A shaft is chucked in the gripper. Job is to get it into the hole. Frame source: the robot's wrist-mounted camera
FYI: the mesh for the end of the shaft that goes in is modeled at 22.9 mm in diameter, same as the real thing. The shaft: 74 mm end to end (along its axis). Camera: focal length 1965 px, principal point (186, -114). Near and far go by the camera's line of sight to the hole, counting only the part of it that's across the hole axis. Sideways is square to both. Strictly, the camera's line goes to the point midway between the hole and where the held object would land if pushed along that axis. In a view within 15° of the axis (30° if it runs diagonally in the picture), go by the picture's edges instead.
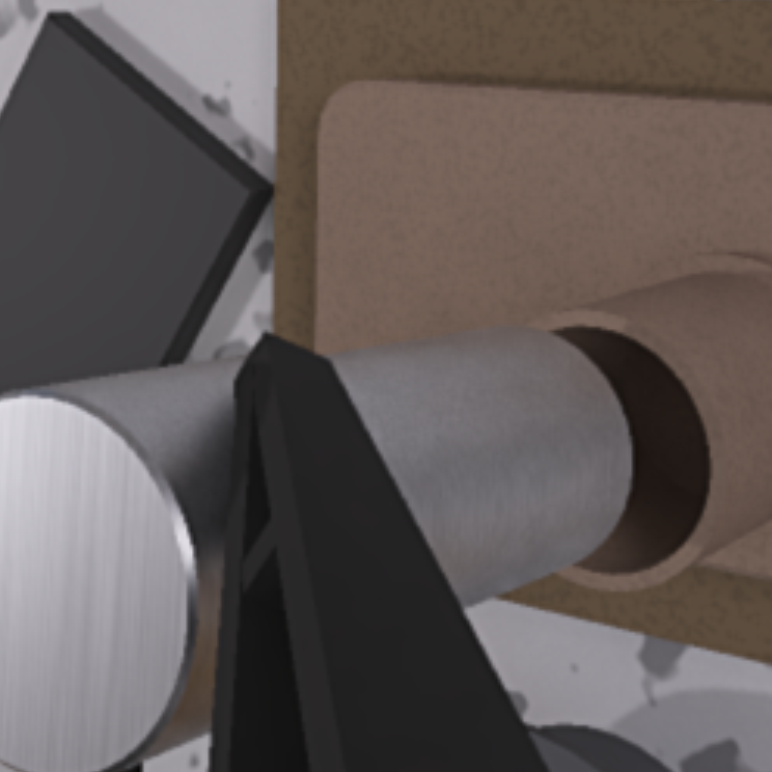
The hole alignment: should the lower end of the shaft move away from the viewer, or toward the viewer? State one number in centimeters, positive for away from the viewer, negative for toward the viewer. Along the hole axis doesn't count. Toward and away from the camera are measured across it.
-0.1
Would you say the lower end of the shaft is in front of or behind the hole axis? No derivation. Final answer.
behind
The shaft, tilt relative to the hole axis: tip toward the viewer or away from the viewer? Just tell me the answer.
away
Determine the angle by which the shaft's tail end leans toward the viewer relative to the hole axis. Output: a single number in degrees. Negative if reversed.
3.6
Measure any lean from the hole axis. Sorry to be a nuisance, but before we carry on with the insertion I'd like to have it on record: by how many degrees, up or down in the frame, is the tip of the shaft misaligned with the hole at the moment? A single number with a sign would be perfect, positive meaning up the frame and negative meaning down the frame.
-2.3°
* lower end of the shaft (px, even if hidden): (527, 444)
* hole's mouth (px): (594, 449)
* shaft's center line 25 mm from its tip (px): (400, 480)
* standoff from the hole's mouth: 1.0 cm
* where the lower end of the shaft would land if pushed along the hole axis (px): (575, 425)
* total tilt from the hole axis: 4.2°
